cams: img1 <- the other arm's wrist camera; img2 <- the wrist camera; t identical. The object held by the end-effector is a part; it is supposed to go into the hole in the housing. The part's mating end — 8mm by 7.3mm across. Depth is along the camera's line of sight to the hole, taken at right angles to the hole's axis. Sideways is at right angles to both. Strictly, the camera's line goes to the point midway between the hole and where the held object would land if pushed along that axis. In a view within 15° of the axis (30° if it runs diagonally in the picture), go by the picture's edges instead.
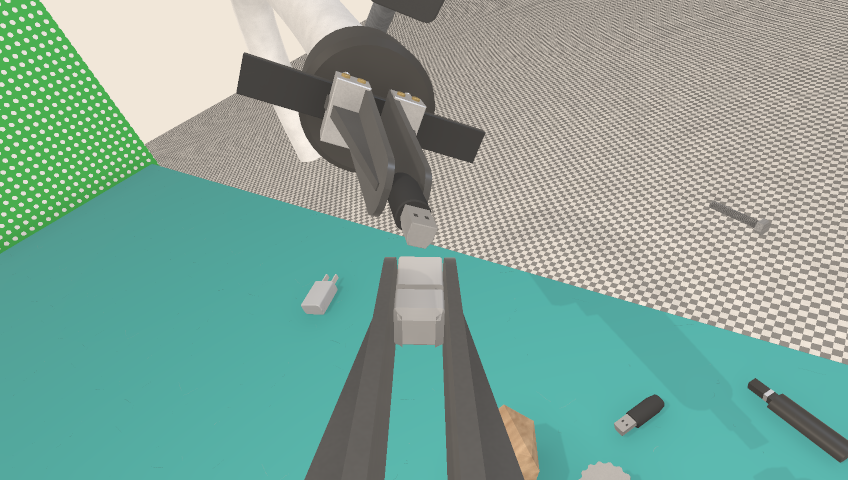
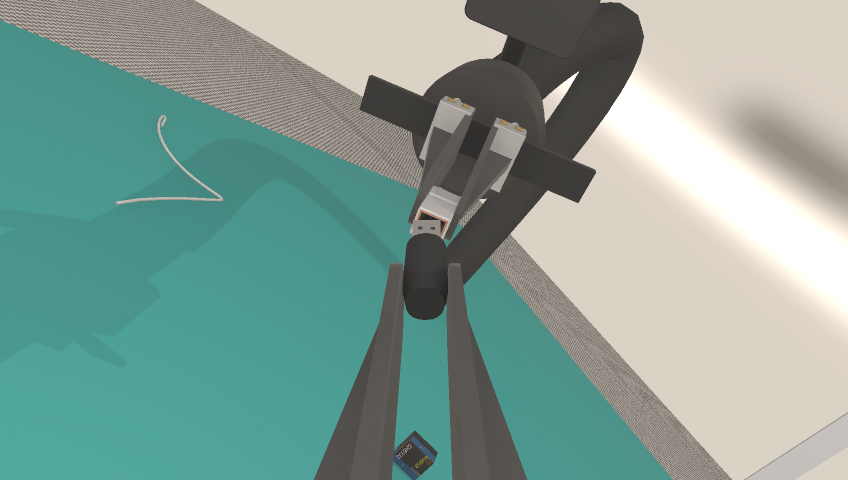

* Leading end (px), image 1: (420, 236)

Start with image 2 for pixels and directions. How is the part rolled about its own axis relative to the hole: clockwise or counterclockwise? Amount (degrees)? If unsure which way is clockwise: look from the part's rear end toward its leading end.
Counterclockwise, 20°

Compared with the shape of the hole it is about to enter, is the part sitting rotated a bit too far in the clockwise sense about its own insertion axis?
No

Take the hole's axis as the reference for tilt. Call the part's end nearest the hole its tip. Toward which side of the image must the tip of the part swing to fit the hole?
Right
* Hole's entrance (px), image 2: (429, 227)
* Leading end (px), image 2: (426, 230)
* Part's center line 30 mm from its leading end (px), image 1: (403, 193)
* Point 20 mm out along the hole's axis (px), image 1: (421, 237)
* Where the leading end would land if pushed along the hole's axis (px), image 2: (434, 215)
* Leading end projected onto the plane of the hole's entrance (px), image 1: (420, 258)
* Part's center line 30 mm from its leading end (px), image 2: (425, 286)
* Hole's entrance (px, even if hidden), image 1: (420, 273)
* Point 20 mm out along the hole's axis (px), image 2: (415, 254)

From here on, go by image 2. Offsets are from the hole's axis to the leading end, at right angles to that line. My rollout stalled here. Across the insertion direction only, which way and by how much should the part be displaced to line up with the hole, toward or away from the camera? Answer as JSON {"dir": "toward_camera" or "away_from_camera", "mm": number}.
{"dir": "away_from_camera", "mm": 5}

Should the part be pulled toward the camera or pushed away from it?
pushed
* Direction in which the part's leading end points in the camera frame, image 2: [0.02, -0.48, 0.88]

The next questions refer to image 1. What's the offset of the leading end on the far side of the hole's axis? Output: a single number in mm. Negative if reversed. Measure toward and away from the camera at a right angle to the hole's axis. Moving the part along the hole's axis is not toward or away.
-5

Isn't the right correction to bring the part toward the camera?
No
